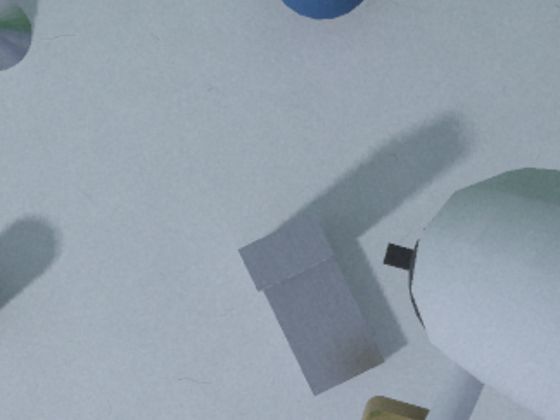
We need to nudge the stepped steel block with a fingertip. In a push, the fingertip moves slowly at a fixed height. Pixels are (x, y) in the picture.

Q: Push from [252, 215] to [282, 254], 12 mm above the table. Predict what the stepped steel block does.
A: It slides along with almost no turn.
